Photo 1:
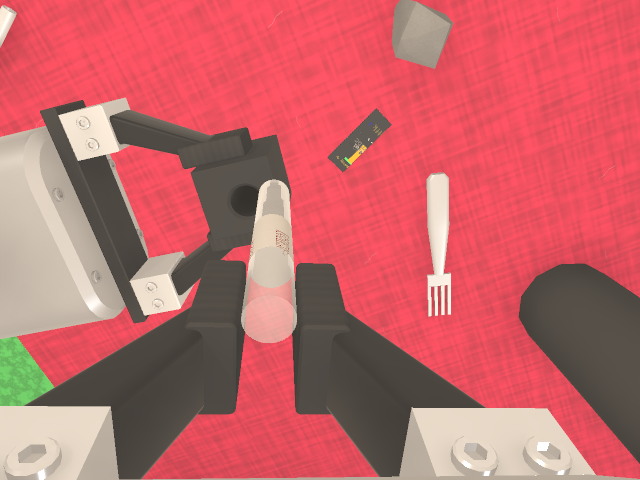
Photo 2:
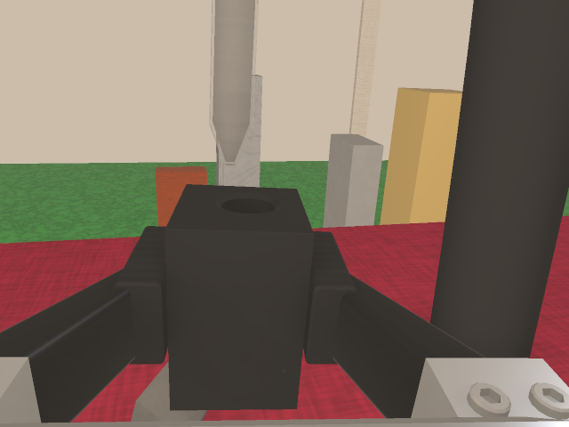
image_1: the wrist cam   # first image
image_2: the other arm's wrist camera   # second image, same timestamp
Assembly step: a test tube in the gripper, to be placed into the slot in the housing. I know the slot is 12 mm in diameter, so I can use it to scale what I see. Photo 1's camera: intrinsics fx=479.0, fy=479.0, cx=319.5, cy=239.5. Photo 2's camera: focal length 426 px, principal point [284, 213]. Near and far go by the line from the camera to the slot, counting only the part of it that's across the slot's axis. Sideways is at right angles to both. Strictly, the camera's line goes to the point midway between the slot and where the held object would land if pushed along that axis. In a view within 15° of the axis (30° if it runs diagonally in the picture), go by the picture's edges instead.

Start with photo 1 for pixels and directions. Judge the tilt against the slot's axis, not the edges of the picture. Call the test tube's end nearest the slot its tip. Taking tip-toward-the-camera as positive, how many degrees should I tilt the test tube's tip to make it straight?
2 degrees
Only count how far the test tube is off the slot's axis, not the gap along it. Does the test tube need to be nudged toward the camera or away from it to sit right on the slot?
Away from it
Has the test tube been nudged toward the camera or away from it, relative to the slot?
Toward it
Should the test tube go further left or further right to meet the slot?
left
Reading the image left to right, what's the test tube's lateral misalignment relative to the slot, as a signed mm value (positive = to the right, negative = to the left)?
+7.4 mm
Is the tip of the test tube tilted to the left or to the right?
The tip is tilted to the left.
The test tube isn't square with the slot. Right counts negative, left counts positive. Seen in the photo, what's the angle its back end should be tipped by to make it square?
4°
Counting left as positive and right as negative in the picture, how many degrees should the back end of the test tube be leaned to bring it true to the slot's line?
4°
